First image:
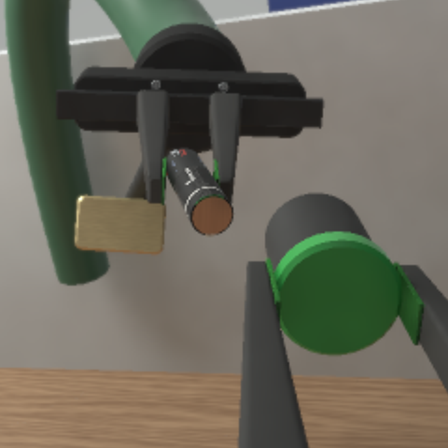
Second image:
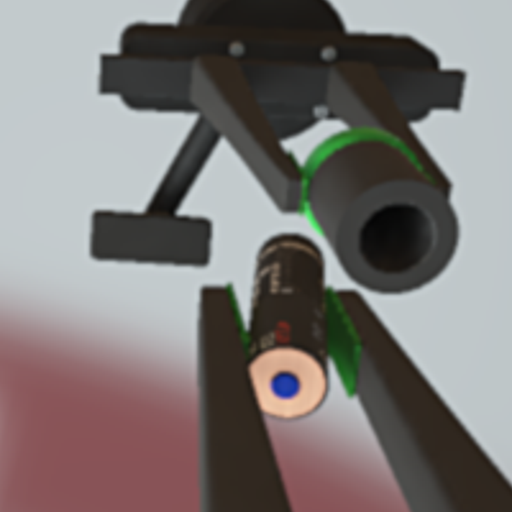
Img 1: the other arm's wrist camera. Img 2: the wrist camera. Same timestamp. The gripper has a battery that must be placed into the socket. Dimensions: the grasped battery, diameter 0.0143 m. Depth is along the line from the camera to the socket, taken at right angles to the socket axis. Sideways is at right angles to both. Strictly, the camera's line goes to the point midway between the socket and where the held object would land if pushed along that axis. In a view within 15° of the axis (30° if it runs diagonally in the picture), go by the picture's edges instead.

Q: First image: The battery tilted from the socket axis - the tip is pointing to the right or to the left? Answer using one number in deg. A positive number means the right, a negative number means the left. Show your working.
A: Tip at (212, 215)
50 mm back along its center line: (183, 166)
If it were straight, that would be at (208, 168)
The difference has a component of 23.8 px to the left
At about 2.63 px/mm, that's 23.8 / 2.63 = 9.0 mm
Its tail end leans asin(9.0 / 50) = 10° that way, so its tip points to the right
So: 10
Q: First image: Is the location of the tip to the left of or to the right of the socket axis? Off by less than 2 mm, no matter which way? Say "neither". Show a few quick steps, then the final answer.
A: Tip at (212, 215), socket at (313, 239)
Gap along the axis ≈ 20.8 mm
Pushed straight in, it lands at (214, 241)
Its miss has a component of 97.0 px to the left
Scale that way ≈ 3.44 px/mm
Offset = 97.0 / 3.44 = 28.2 mm
So: Left
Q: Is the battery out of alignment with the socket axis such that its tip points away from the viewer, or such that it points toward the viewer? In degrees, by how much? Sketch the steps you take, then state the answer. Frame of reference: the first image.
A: Tip at (212, 215)
50 mm back along its center line: (183, 166)
If it were straight, that would be at (208, 168)
The difference has a component of 8.7 px toward the viewer
At about 2.52 px/mm, that's 8.7 / 2.52 = 3.5 mm
Its tail end leans asin(3.5 / 50) = 4° that way, so its tip points away from the viewer
So: Away, 4°
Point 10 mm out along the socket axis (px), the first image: (308, 226)
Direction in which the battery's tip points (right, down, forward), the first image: [0.18, 0.34, -0.92]
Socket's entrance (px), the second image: (397, 238)
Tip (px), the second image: (290, 263)
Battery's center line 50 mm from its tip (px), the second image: (285, 383)
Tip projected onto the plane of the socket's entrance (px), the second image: (273, 226)
